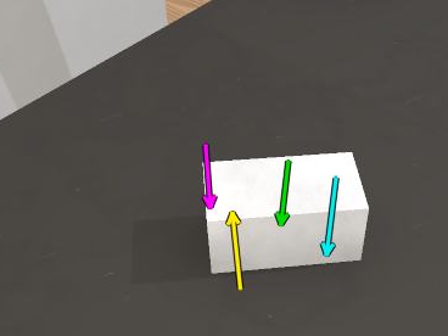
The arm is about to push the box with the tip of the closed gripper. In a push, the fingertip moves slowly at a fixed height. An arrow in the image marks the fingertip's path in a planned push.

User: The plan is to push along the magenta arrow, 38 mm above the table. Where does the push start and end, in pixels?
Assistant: From [205, 145] to [210, 206]

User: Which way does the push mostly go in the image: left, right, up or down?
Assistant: down

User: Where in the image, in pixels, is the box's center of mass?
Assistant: [282, 211]

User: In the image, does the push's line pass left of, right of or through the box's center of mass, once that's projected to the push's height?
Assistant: Left of it

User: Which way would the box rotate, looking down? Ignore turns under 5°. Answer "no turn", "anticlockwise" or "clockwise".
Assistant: anticlockwise
